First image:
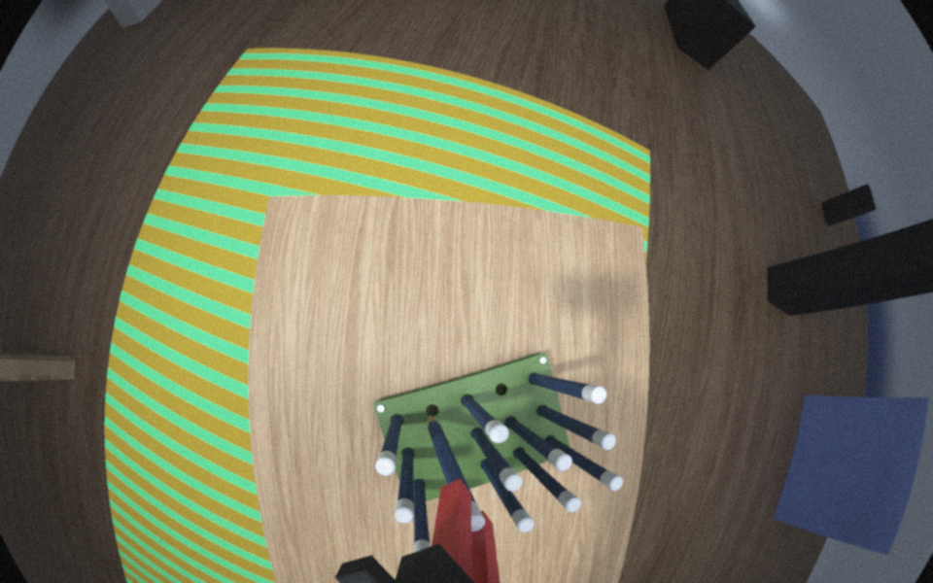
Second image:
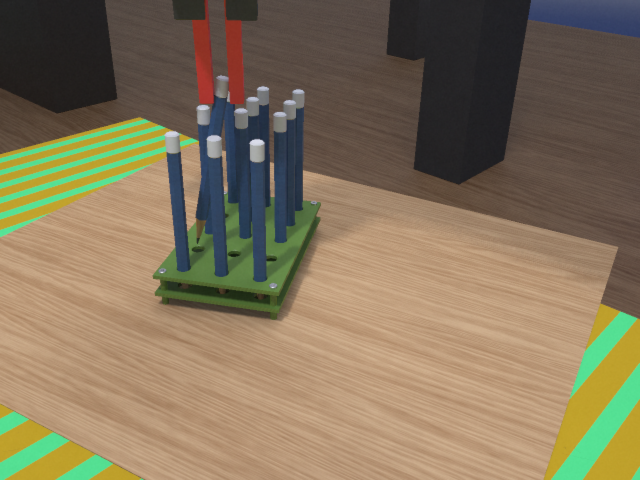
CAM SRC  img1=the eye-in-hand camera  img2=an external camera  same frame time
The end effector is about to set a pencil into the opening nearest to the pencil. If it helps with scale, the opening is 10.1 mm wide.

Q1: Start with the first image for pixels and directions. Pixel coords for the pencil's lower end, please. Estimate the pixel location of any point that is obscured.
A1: (429, 414)
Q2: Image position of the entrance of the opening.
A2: (432, 410)
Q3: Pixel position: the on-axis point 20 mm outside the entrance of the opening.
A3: (433, 415)
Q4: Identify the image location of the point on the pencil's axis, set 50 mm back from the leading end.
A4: (440, 442)
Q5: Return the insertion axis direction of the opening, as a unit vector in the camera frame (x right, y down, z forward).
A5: [-0.16, 0.13, 0.98]
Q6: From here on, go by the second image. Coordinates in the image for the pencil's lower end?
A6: (197, 243)
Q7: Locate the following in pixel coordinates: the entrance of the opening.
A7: (198, 248)
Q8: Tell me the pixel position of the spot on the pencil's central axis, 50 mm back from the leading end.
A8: (206, 186)
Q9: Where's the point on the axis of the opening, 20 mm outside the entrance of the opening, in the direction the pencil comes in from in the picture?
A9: (196, 226)
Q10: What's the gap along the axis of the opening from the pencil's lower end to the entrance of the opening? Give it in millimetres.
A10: 6.5 mm
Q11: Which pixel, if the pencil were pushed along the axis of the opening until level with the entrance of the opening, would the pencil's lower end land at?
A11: (197, 250)
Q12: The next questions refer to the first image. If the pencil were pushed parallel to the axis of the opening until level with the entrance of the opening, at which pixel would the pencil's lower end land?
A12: (429, 412)
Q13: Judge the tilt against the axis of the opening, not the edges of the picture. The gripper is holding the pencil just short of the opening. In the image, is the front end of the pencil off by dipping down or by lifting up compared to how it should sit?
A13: up
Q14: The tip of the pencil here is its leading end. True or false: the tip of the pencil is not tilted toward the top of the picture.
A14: False
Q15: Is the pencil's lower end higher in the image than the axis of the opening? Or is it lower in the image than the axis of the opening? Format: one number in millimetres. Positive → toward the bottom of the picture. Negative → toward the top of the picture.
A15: +1.7
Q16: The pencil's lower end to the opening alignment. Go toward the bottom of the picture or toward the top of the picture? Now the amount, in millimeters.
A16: Up, 1.7 mm
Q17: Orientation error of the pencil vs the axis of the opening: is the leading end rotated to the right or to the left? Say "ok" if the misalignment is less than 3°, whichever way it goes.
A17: Left
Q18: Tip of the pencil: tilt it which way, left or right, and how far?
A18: 6° to the right
